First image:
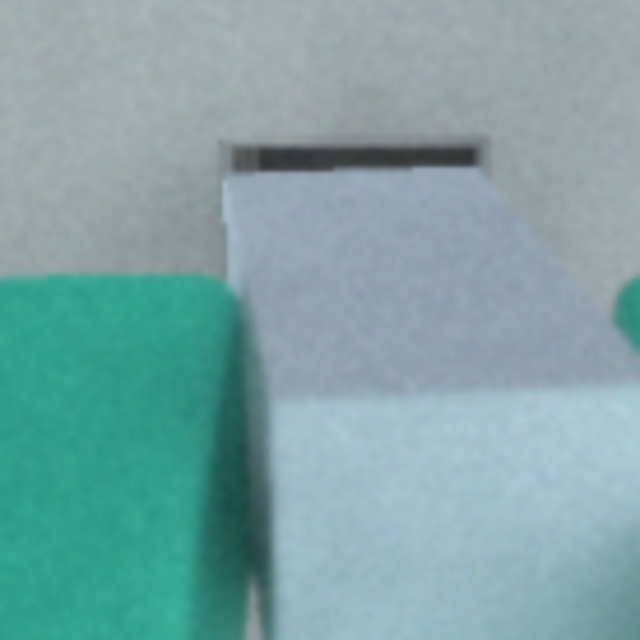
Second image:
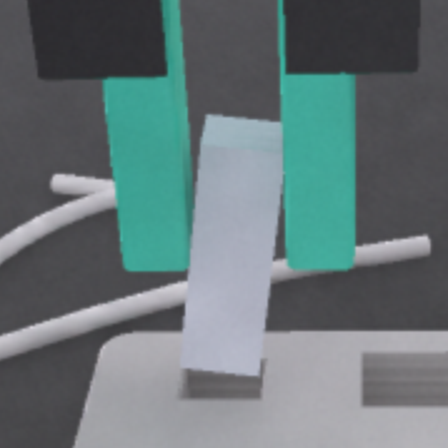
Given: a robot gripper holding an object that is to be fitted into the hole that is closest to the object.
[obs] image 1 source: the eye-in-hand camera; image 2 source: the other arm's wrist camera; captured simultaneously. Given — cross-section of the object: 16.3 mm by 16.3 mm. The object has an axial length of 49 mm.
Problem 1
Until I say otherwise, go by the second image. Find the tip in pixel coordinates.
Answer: [221, 353]
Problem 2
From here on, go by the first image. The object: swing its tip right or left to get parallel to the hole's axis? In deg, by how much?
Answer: Right, 8 deg
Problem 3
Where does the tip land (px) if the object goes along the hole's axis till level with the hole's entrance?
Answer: [357, 271]
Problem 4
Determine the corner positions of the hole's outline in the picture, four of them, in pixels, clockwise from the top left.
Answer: [230, 148], [480, 147], [480, 387], [237, 388]
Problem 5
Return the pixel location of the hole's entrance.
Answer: [357, 270]
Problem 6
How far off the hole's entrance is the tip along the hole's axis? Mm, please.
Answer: 6.1 mm
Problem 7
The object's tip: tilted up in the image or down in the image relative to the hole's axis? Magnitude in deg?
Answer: 0 deg
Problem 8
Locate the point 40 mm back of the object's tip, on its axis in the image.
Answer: [439, 504]
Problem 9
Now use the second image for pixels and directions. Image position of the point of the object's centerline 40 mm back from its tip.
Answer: [240, 176]
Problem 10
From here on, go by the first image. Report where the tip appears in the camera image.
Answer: [353, 293]
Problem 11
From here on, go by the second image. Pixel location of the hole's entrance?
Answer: [222, 378]
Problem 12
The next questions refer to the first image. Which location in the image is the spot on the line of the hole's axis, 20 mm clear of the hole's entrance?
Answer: [345, 349]
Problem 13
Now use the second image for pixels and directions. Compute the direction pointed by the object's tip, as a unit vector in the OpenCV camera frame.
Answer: [-0.08, 0.86, 0.50]
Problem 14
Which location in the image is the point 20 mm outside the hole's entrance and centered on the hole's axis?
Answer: [219, 293]
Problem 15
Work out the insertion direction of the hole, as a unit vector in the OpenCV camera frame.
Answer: [0.05, 0.87, 0.49]
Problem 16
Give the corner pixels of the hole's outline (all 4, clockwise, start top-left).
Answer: [186, 359], [264, 359], [260, 398], [179, 398]
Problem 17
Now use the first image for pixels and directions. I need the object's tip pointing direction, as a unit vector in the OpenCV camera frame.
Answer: [-0.14, -0.26, 0.96]
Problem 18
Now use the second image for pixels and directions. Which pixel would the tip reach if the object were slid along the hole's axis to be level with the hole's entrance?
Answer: [222, 378]
